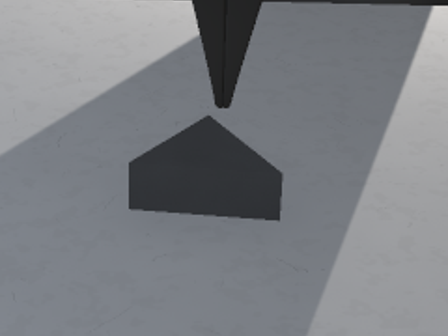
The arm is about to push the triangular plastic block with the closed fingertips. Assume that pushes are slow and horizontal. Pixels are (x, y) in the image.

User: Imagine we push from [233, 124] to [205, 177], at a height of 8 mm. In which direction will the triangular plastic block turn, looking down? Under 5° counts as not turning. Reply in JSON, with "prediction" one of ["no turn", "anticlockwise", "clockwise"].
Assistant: {"prediction": "anticlockwise"}
